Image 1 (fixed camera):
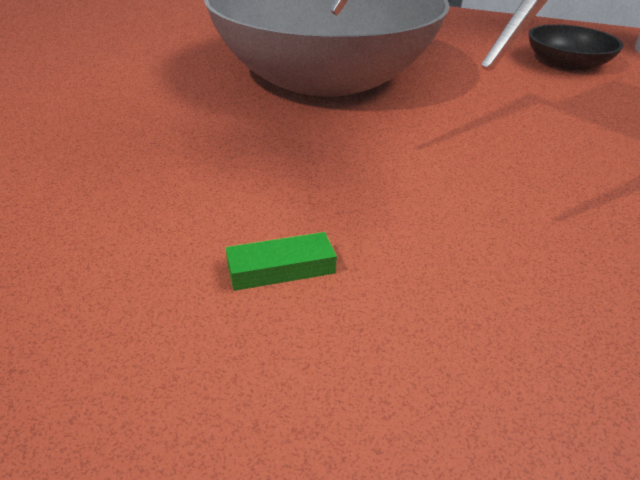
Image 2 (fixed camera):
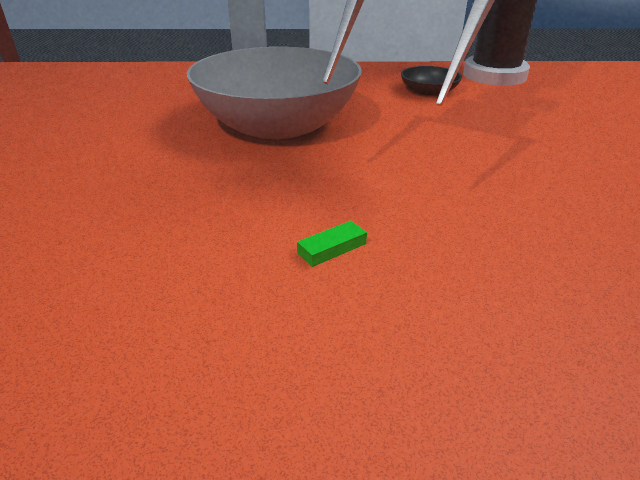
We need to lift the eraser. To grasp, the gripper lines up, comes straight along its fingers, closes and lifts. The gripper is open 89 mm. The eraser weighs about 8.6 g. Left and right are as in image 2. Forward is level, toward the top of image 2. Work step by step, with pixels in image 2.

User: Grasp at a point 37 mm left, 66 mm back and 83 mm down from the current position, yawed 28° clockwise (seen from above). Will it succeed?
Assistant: Open fingertips: [299, 208] and [364, 268]
Their height above the table: 14 mm
Way in: clear.
Between the pads: nothing. They close 2 mm to the side of it.
Answer: No
